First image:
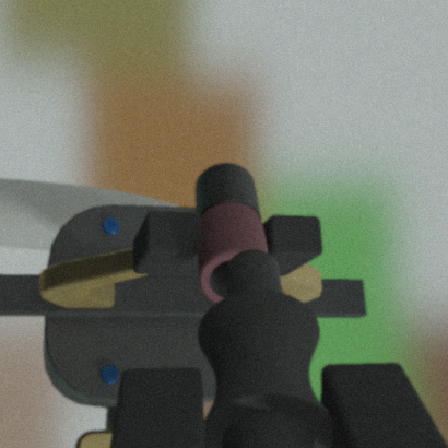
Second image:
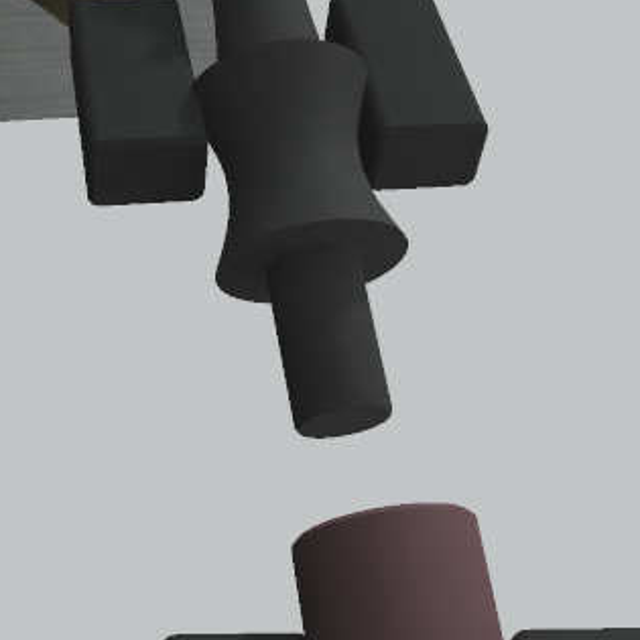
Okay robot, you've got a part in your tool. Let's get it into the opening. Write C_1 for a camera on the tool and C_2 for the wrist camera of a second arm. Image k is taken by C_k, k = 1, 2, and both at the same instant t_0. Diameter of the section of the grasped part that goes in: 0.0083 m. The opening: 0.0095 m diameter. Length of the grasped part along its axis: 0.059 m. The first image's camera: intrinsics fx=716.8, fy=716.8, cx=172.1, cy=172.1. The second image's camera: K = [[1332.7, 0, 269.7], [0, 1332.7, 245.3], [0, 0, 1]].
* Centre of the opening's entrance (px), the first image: x=235, y=280
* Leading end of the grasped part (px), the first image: x=252, y=268
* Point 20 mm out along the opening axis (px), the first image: x=244, y=361
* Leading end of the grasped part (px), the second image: x=344, y=422
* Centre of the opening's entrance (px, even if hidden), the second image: x=382, y=529
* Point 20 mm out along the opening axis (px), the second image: x=336, y=275
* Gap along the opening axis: 12.2 mm
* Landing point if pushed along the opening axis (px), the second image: x=370, y=568
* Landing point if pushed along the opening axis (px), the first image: x=245, y=224
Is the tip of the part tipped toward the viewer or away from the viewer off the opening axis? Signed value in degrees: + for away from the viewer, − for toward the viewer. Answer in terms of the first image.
-2
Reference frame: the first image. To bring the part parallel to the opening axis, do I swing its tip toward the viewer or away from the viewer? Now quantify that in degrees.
2° away
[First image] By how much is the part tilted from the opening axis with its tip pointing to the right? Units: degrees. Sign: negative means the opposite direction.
2
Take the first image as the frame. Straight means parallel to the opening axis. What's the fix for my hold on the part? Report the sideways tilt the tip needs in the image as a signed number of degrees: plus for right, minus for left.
-2°
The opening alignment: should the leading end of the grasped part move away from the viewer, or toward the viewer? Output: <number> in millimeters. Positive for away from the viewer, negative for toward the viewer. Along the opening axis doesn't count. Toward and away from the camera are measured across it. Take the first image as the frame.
11.8
